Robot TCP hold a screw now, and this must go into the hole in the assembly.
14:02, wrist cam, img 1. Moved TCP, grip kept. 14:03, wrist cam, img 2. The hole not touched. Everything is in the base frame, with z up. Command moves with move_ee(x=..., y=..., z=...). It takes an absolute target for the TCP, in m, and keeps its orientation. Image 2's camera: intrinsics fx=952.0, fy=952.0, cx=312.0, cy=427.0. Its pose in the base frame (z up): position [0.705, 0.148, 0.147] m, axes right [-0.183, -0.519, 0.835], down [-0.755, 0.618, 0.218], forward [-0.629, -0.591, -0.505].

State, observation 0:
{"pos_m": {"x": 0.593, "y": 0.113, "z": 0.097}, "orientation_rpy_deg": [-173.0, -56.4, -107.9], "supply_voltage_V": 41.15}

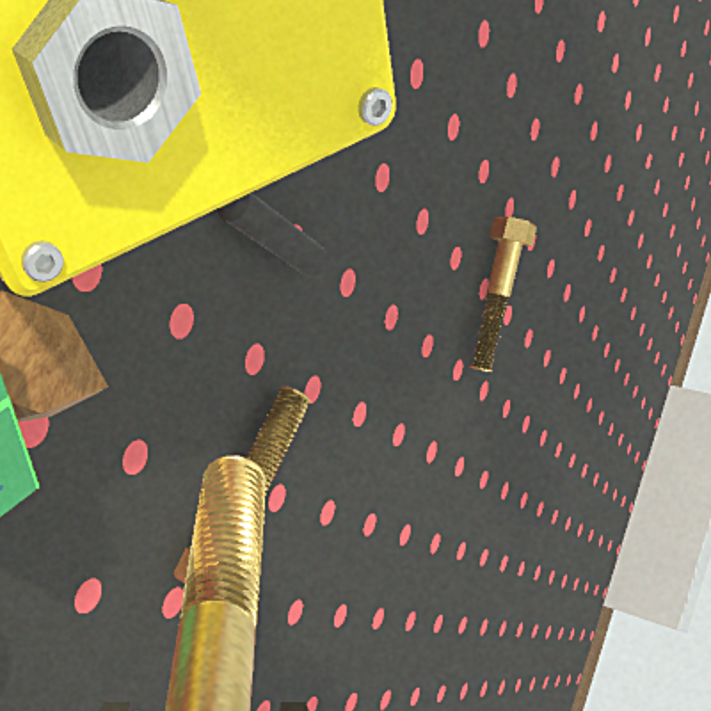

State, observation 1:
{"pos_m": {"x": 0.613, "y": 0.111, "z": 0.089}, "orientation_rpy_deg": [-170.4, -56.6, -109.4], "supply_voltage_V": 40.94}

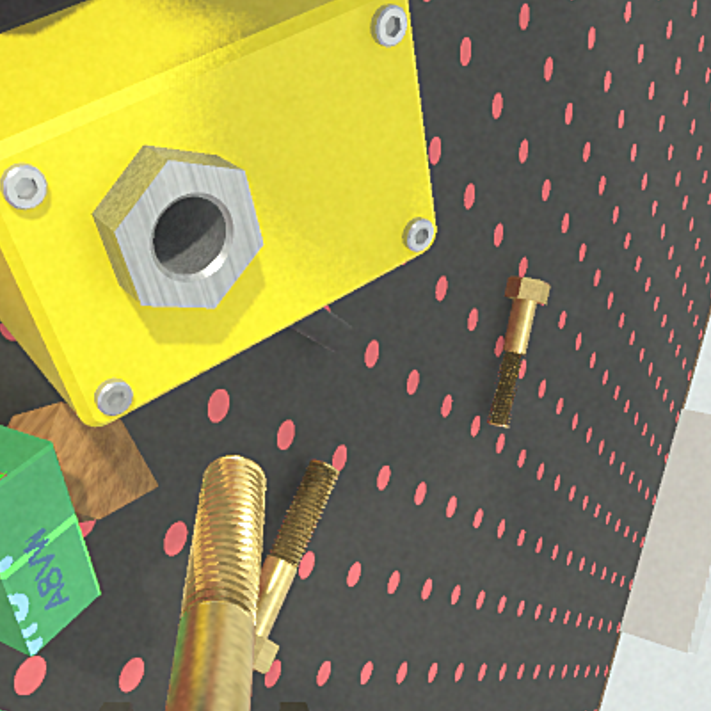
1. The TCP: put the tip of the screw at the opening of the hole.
move_ee(x=0.651, y=0.103, z=0.088)
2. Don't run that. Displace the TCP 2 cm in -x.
move_ee(x=0.593, y=0.111, z=0.089)
